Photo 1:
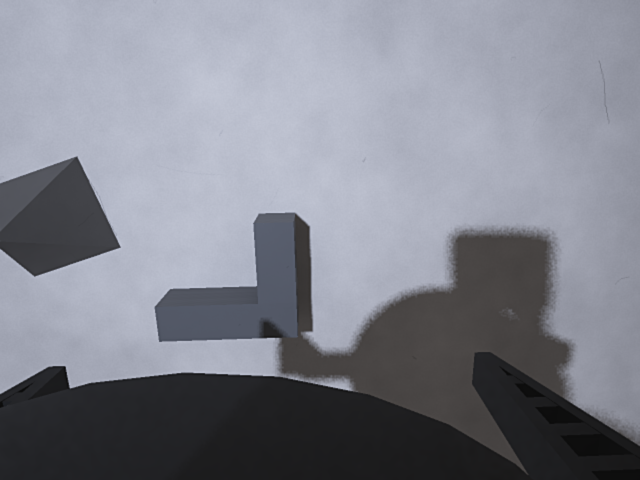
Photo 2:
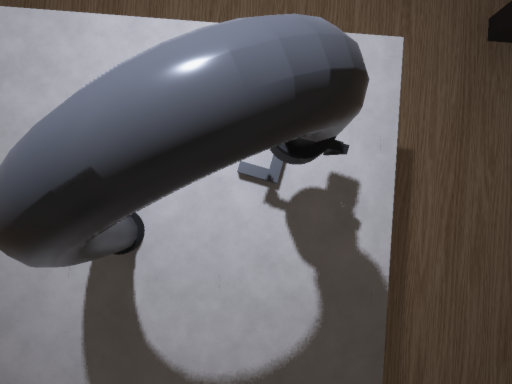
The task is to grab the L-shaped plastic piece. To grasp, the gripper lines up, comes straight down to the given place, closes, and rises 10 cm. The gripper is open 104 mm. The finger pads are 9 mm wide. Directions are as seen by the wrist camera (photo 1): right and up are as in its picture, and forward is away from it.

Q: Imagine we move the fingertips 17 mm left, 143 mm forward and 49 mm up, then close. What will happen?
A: It's held firmly, and lifts cleanly.

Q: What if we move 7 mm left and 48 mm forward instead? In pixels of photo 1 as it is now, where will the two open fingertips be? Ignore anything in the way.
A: (127, 337) and (407, 328)
